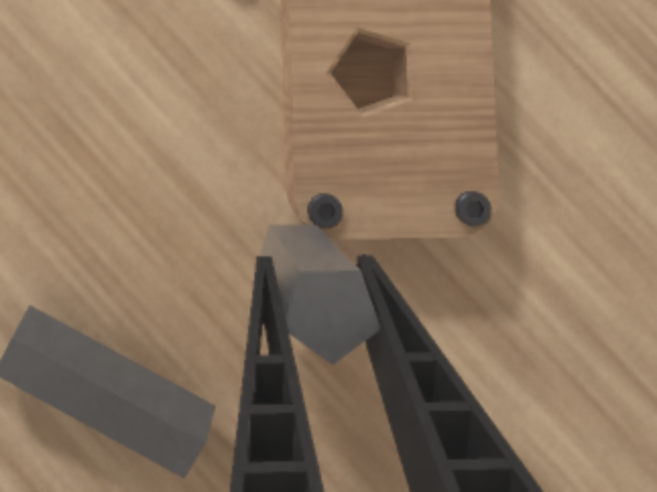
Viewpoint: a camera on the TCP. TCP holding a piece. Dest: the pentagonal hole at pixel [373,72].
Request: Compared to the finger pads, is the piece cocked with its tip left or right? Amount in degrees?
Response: 0 degrees
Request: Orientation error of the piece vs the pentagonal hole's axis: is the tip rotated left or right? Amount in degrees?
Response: 0 degrees
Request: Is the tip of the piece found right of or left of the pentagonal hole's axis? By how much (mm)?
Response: Left, 16.5 mm
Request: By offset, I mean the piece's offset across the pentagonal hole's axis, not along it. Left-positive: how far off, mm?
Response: 16.5 mm
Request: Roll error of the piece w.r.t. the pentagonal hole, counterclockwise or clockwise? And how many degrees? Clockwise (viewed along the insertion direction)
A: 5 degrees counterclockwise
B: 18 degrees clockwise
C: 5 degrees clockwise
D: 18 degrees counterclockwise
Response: D
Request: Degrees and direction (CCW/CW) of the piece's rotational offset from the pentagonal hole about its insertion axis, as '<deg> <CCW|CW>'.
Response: 18 CCW
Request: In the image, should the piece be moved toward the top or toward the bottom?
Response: Top
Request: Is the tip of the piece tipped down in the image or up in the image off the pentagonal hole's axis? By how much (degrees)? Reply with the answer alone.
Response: Up, 1 degree
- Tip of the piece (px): (292, 257)
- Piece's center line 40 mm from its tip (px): (329, 310)
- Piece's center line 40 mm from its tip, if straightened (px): (331, 303)
